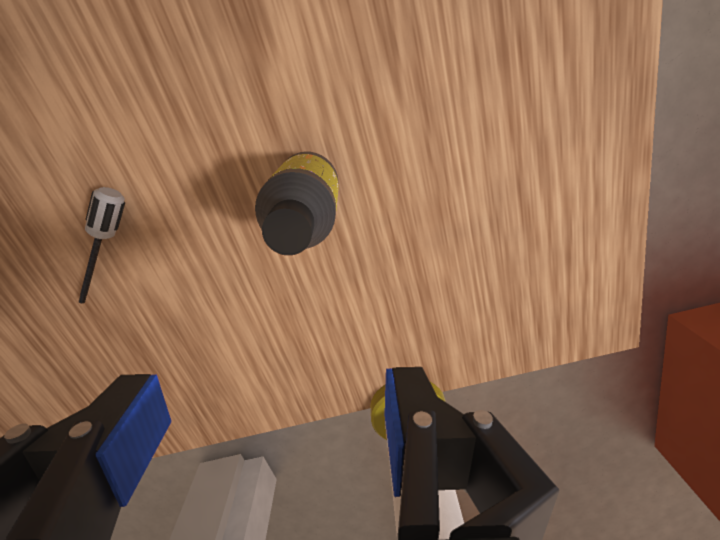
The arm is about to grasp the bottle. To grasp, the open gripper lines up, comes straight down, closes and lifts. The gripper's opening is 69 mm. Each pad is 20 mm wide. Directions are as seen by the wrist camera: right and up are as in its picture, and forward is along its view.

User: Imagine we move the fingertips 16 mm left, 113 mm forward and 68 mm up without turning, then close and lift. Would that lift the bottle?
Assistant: Yes

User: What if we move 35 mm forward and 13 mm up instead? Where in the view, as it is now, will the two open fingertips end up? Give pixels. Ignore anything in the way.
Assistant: [210, 336] and [379, 332]

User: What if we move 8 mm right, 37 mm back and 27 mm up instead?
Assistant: [109, 330] and [433, 323]

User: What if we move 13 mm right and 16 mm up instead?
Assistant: [205, 347] and [424, 342]

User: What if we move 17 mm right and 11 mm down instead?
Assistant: [221, 432] and [440, 425]

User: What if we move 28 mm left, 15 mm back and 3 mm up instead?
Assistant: [36, 407] and [289, 400]

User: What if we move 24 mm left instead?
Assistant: [90, 398] and [310, 391]

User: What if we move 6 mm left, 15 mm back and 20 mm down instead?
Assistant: [112, 489] and [365, 480]

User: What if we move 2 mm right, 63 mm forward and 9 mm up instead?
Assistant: [238, 334] and [380, 330]
